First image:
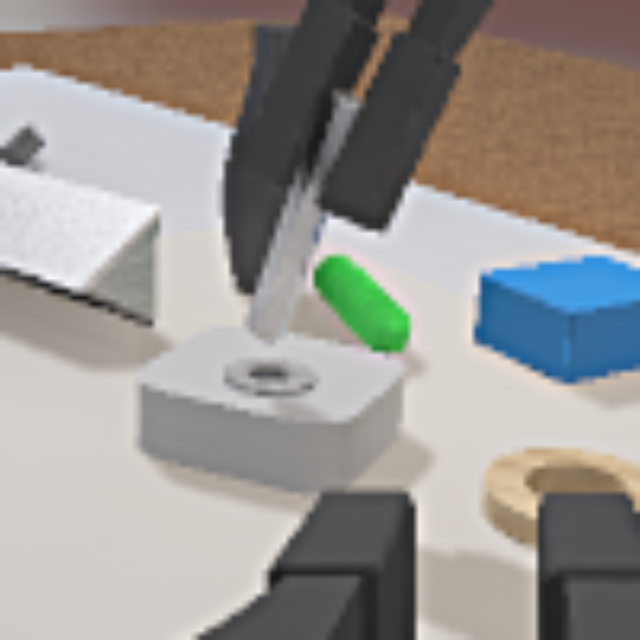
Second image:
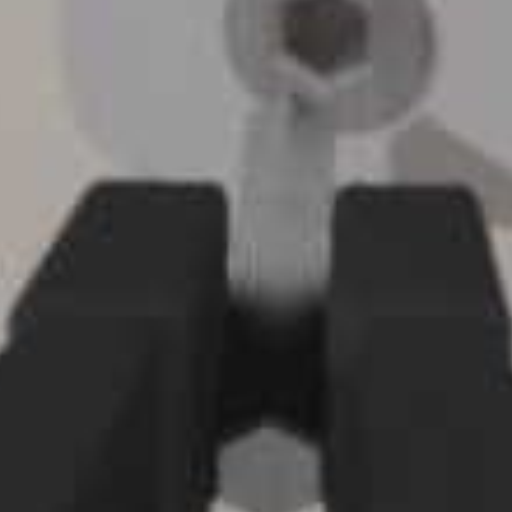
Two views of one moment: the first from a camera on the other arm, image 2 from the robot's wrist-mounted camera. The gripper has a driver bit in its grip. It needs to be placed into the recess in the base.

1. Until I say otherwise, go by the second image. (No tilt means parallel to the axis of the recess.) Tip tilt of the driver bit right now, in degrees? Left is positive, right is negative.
+15.2°
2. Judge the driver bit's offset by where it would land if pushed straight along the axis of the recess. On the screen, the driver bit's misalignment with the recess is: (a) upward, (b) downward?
(b) downward
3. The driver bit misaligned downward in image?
Yes
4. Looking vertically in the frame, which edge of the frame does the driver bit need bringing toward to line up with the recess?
The top edge
